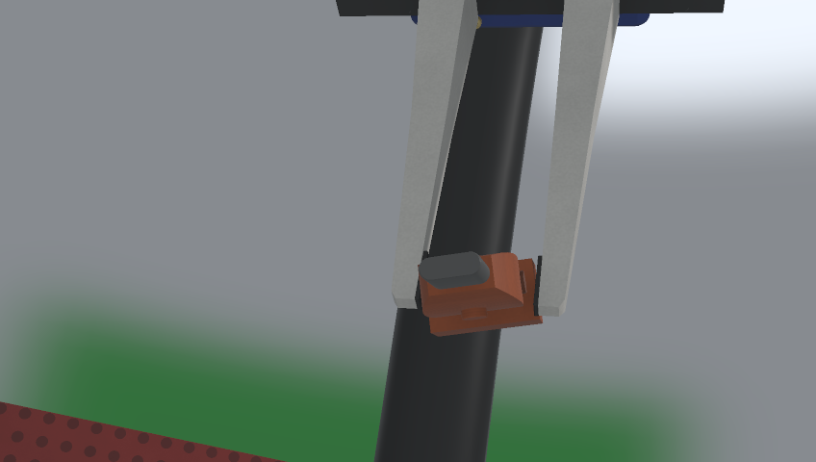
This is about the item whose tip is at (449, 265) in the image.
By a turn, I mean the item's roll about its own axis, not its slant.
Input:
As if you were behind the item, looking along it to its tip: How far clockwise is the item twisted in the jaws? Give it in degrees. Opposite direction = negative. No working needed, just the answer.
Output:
10.5
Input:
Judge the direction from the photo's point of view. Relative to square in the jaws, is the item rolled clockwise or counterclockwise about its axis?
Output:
Counterclockwise
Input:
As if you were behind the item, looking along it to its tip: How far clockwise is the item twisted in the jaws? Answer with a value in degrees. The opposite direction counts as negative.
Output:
10.5
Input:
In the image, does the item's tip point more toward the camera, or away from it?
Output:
Toward
